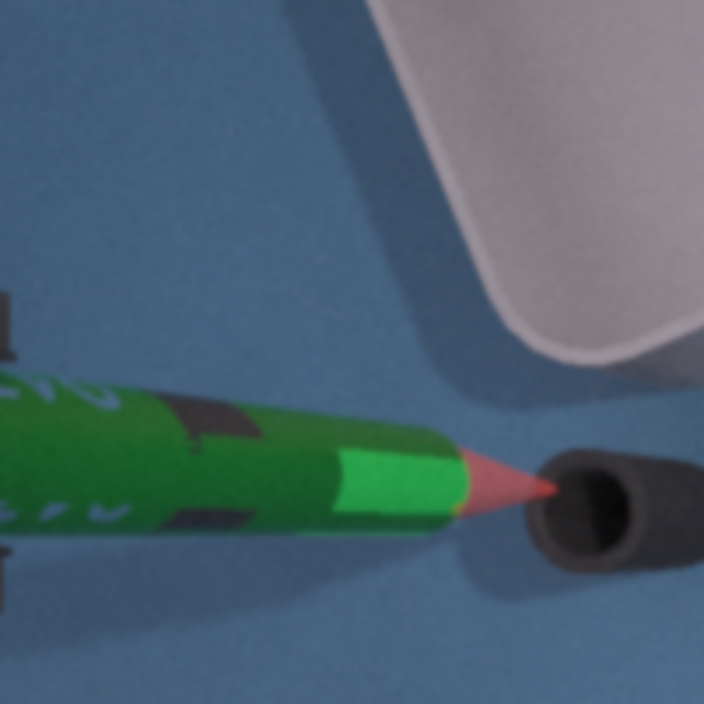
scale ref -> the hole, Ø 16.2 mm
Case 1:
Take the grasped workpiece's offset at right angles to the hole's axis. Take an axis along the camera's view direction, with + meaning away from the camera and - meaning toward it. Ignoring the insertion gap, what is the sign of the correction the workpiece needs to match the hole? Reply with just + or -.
-

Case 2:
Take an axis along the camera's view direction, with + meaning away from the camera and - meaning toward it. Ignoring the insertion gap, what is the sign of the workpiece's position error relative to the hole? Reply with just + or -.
+

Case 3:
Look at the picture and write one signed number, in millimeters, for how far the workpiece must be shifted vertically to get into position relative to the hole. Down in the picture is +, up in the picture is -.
+3.5 mm

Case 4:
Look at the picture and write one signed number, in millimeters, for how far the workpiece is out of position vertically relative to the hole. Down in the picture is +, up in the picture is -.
-3.5 mm

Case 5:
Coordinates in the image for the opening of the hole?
(584, 511)

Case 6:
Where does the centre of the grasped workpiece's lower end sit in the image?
(551, 489)

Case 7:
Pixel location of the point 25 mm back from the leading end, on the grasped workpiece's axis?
(458, 483)

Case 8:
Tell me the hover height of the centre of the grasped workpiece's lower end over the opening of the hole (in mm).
5.8

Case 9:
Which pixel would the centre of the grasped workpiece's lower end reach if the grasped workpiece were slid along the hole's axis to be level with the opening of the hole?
(570, 490)

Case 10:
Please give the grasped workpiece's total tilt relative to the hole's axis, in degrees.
0
